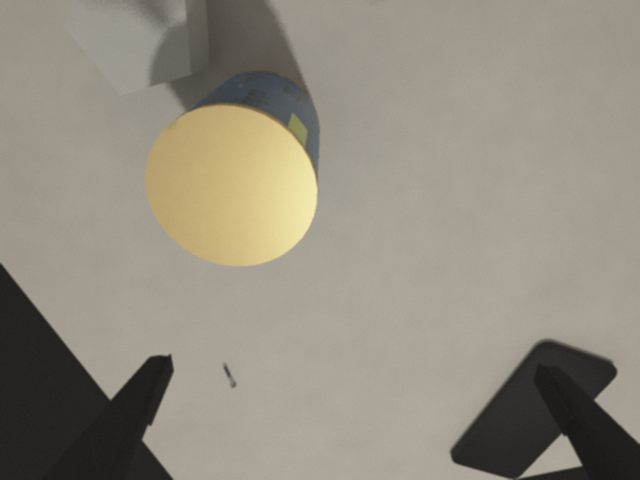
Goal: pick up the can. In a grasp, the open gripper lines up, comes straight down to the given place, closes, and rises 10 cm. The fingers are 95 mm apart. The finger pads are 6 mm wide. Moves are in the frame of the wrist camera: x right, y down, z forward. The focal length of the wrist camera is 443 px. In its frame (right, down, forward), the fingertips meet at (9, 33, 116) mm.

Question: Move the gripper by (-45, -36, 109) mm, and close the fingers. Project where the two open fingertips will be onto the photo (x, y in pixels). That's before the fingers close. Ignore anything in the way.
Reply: (155, 232) and (342, 237)

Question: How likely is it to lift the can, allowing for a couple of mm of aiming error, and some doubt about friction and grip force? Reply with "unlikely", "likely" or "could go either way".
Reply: unlikely

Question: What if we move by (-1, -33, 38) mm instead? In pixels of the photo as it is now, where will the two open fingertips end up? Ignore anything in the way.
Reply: (207, 236) and (479, 243)

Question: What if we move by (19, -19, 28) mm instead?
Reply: (258, 279) and (550, 287)

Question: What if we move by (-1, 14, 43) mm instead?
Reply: (210, 367) and (475, 374)

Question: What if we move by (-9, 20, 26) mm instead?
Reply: (170, 404) and (467, 412)

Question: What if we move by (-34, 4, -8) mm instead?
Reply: (23, 386) and (411, 396)

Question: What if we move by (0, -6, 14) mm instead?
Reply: (188, 329) and (512, 338)

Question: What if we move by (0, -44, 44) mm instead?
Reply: (213, 207) and (476, 214)

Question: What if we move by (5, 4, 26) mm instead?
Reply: (213, 353) and (510, 361)
